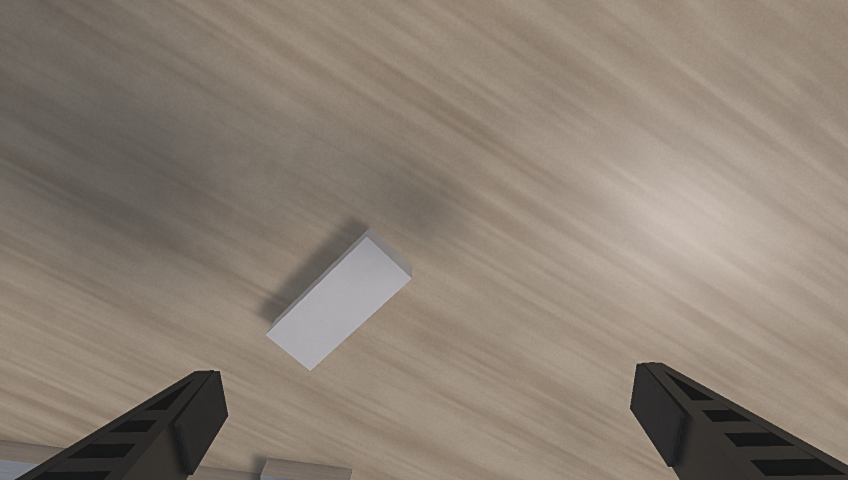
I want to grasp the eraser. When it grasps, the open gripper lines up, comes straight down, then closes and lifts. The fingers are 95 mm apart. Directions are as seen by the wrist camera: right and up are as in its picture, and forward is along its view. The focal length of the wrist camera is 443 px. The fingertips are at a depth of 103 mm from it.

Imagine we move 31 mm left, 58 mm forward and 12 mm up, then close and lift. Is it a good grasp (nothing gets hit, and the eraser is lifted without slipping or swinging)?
Yes
